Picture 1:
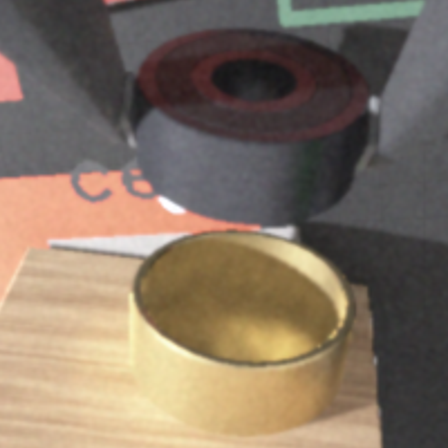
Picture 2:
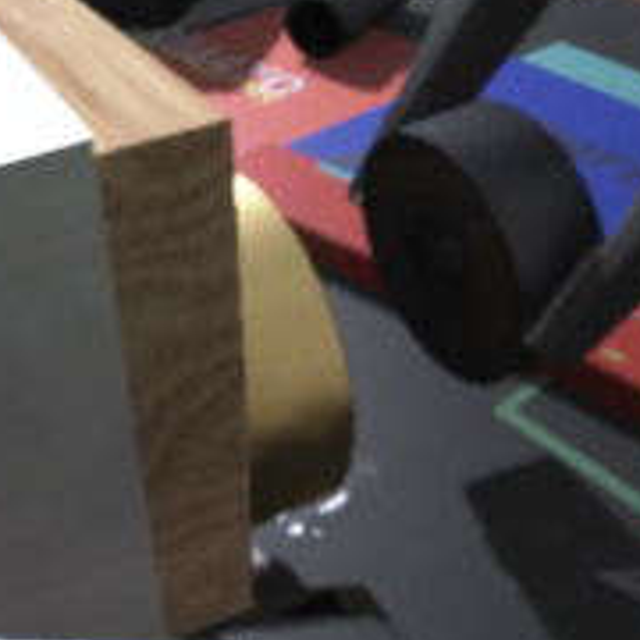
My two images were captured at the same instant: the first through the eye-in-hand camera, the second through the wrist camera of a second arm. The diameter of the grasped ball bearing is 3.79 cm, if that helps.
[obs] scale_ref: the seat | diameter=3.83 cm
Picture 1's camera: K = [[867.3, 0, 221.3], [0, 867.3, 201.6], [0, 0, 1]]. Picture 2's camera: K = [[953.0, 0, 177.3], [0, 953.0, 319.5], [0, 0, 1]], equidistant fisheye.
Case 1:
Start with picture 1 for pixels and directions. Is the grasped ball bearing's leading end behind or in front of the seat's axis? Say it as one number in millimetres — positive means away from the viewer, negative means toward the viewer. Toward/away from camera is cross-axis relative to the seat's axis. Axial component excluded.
0.1

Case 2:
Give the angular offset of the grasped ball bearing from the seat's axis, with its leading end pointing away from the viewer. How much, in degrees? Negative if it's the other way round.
5

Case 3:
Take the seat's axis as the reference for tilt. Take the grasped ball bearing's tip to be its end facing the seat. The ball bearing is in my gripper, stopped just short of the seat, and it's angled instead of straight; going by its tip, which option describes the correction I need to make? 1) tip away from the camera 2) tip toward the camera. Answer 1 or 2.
2
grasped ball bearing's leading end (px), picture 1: (246, 157)
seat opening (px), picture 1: (244, 290)
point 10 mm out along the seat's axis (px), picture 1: (249, 247)
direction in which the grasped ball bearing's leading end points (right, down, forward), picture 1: [-0.07, 0.79, 0.60]
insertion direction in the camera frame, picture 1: [-0.08, 0.85, 0.53]
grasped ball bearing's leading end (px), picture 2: (435, 262)
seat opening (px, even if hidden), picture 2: (264, 336)
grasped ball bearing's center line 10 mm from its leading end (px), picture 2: (490, 237)
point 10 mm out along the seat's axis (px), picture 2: (332, 312)
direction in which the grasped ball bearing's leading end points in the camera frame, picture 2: [-0.89, 0.38, -0.23]
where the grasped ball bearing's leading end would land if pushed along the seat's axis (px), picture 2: (254, 326)
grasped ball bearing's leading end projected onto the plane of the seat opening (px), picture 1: (231, 288)

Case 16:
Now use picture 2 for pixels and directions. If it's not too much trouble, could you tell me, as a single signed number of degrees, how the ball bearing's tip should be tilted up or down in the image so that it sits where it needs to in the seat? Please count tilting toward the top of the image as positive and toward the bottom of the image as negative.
+4°

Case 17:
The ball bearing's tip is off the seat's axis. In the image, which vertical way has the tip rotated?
Down
